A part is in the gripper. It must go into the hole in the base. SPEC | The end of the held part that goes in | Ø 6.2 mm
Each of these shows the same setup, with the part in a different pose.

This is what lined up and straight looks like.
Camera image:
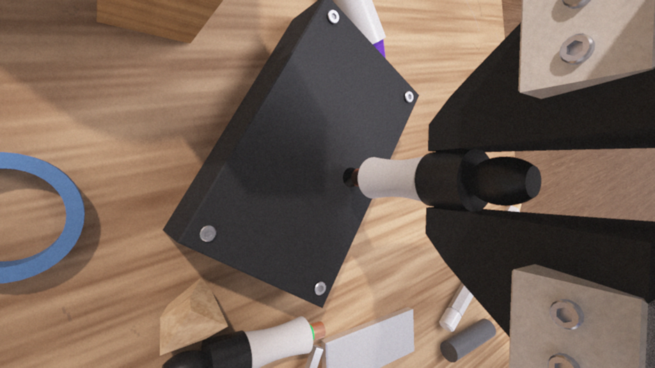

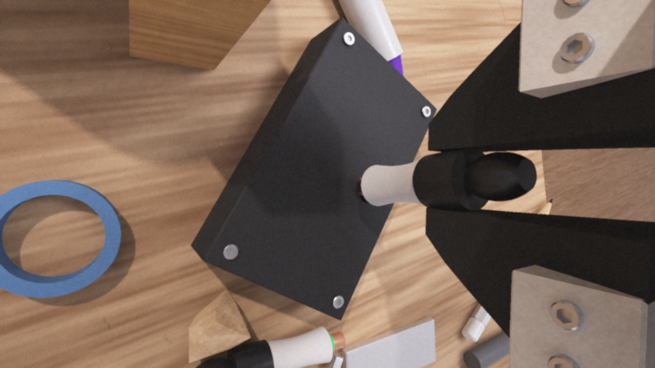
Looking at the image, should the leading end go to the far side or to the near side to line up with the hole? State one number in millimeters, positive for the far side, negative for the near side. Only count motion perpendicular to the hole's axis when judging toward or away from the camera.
4.5
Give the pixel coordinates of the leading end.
[363, 186]
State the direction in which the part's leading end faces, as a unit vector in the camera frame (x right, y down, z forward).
[-0.49, 0.05, 0.87]

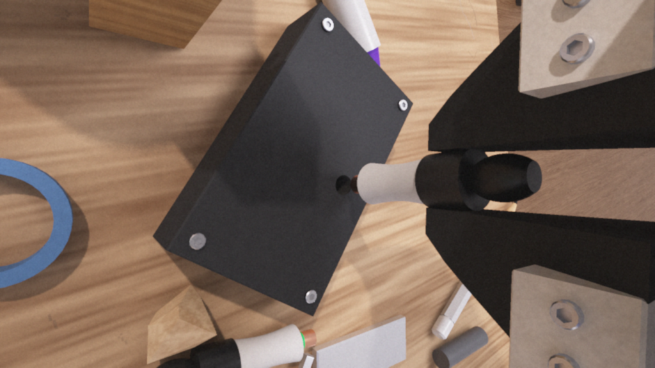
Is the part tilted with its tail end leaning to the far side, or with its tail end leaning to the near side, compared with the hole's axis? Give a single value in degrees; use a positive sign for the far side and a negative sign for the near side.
0.1
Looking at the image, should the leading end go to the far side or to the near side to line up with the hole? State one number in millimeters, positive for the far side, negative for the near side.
-1.7
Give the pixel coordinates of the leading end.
[357, 184]
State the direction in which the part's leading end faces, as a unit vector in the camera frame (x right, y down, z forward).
[-0.57, 0.03, 0.82]

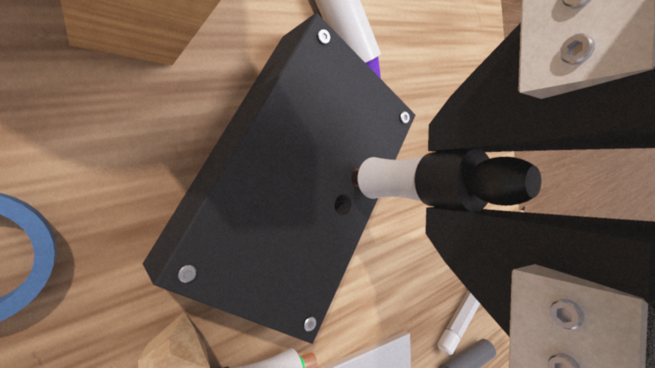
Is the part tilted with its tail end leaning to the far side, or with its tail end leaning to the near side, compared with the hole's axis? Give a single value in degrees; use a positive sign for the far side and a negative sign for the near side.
0.0
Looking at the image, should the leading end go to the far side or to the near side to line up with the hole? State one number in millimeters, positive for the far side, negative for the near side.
-5.4
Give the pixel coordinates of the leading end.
[358, 177]
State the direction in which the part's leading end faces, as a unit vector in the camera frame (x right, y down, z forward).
[-0.56, -0.03, 0.83]

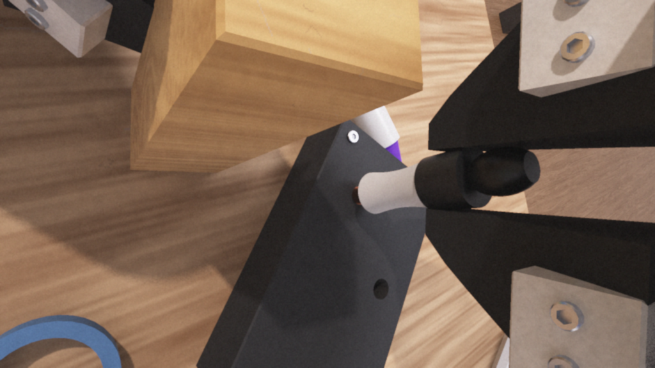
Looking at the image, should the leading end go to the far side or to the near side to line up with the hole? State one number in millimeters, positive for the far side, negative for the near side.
12.9
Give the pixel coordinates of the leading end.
[358, 195]
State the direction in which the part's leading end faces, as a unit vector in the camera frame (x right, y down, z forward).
[-0.55, 0.13, 0.82]

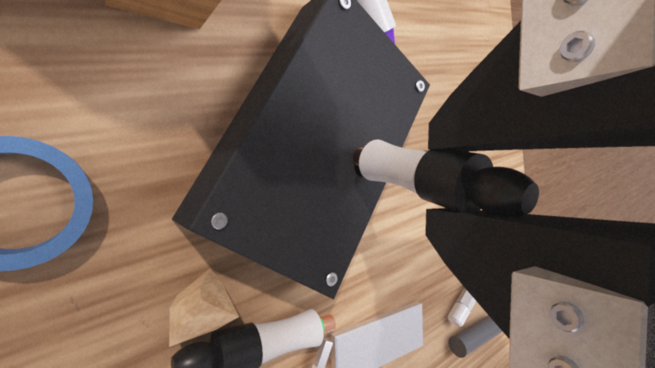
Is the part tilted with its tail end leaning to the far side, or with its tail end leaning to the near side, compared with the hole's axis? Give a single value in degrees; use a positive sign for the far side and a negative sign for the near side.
-1.1
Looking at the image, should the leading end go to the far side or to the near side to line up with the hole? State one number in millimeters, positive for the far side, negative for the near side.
1.5
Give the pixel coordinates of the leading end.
[360, 156]
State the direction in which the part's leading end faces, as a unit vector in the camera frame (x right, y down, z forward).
[-0.54, -0.22, 0.81]

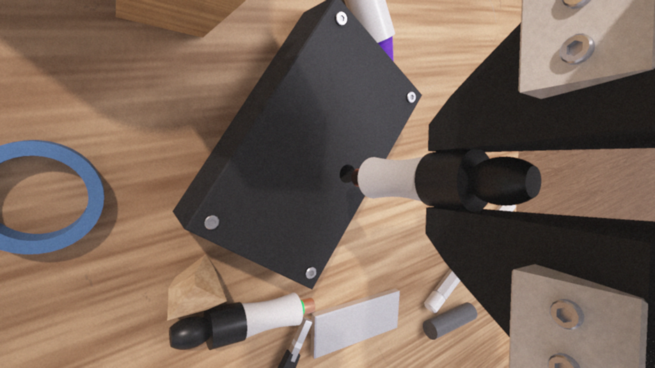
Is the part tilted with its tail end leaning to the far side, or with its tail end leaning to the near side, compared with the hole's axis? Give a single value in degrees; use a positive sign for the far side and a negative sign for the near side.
0.6
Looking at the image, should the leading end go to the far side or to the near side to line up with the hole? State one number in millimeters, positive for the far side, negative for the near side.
3.6
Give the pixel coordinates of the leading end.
[358, 177]
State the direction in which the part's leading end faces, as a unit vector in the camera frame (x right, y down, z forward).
[-0.56, -0.03, 0.83]

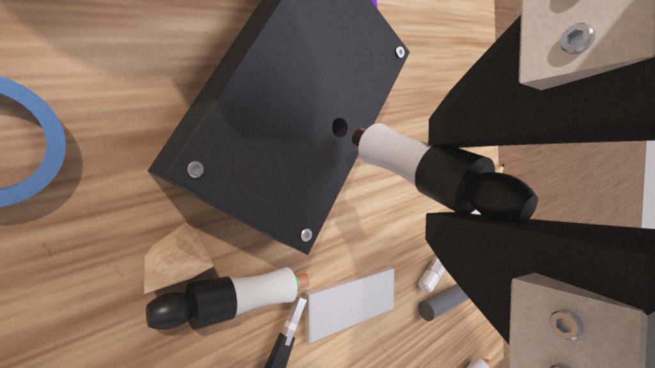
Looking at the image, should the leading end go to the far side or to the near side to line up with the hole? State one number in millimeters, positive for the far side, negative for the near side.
-0.5
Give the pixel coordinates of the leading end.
[358, 137]
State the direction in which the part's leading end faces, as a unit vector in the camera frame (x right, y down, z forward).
[-0.56, -0.37, 0.74]
